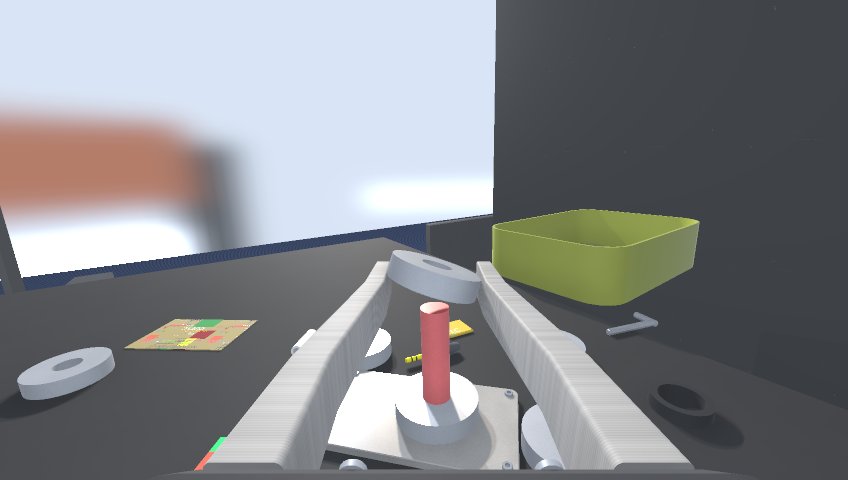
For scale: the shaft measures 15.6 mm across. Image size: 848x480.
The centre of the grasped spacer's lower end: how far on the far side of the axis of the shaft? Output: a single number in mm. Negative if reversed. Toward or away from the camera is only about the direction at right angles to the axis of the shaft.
-4.8
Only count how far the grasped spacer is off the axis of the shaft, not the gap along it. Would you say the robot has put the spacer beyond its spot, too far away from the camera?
No
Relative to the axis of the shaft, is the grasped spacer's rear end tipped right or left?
Right
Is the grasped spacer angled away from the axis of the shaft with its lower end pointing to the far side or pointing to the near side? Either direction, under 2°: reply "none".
Near side
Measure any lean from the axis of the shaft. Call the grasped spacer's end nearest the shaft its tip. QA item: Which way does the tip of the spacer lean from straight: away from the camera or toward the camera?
The tip leans 7° toward the camera.
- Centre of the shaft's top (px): (434, 307)
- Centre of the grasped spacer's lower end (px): (430, 285)
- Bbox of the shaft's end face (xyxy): [420, 301, 449, 313]
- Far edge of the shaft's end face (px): (434, 301)
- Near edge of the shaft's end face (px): (434, 313)
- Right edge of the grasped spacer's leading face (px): (474, 298)
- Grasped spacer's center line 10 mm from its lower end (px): (436, 267)
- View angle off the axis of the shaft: 66°
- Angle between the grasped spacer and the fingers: 100°
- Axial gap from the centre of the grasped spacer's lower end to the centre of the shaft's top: 14.2 mm
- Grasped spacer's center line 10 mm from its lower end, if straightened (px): (430, 266)
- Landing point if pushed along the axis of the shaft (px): (431, 311)
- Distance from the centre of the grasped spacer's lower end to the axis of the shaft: 5.1 mm
